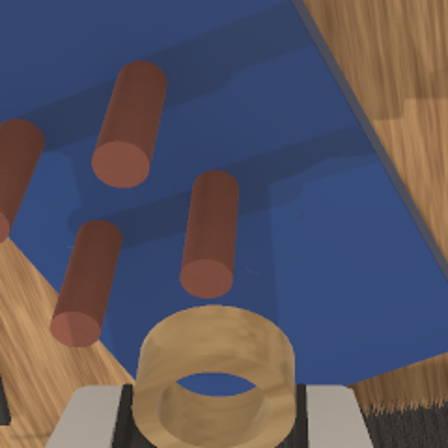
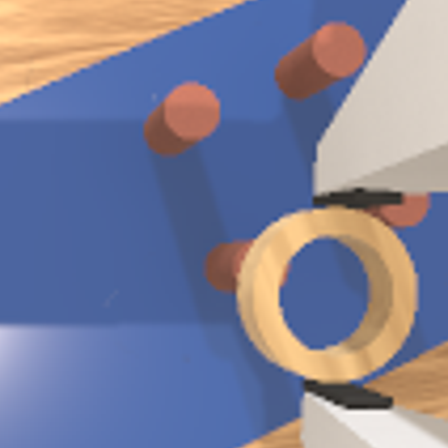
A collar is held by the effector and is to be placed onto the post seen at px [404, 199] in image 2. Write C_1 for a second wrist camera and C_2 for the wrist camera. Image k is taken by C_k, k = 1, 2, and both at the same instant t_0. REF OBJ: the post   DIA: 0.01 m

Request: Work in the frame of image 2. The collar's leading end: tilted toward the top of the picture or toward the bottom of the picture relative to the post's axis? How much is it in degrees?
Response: 0.7° up

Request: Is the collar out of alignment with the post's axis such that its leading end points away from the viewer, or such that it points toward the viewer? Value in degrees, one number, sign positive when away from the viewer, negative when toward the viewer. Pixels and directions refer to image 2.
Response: -0.3

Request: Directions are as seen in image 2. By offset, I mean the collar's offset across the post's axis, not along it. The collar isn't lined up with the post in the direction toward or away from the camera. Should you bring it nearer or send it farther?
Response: Farther

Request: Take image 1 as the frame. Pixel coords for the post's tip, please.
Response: (120, 165)

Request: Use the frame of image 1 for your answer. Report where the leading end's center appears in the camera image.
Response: (217, 360)

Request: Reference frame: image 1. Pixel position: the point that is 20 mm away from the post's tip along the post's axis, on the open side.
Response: (100, 241)

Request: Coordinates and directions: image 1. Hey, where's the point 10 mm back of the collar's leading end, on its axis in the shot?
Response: (214, 409)

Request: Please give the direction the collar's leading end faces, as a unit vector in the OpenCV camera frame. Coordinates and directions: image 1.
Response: [0.00, -0.53, 0.85]

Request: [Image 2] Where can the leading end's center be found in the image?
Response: (316, 292)

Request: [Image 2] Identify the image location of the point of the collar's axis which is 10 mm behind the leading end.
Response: (336, 295)

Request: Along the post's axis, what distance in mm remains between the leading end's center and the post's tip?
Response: 23 mm

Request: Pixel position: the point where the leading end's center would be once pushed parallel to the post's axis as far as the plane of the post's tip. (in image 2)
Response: (279, 289)

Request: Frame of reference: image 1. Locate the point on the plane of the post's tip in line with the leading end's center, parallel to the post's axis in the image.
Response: (225, 265)
